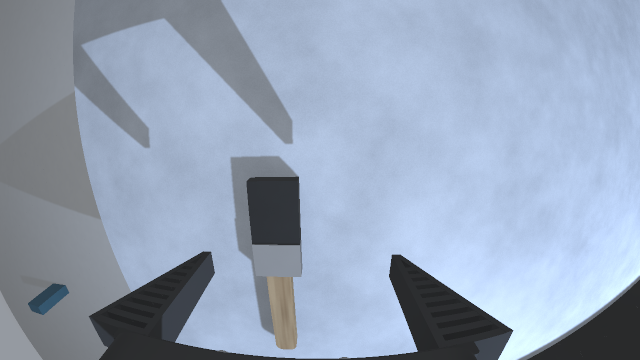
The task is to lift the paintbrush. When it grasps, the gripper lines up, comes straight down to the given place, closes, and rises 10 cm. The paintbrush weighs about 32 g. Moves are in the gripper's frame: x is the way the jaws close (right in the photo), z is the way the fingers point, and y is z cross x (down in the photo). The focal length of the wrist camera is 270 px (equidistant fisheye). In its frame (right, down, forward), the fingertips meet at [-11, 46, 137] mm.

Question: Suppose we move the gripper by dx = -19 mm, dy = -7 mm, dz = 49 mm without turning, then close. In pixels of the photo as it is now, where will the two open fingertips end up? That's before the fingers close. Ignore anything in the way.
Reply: [210, 217] and [346, 220]

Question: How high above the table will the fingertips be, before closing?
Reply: 6 mm

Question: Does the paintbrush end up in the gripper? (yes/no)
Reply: yes
